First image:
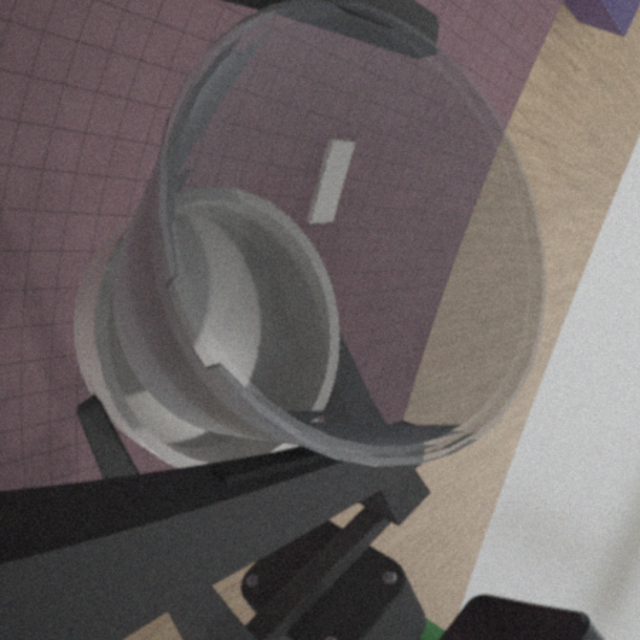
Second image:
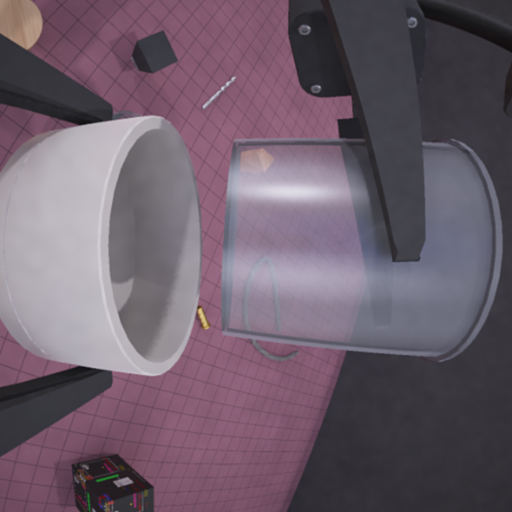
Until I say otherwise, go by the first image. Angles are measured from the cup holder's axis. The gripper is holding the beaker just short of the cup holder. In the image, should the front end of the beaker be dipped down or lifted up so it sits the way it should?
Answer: up

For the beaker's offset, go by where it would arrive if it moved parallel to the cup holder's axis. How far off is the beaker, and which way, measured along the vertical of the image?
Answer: 6.2 mm toward the top

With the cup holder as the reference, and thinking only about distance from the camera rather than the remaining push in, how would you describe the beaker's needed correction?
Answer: Further from the camera

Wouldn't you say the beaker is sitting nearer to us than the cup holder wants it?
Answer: Yes
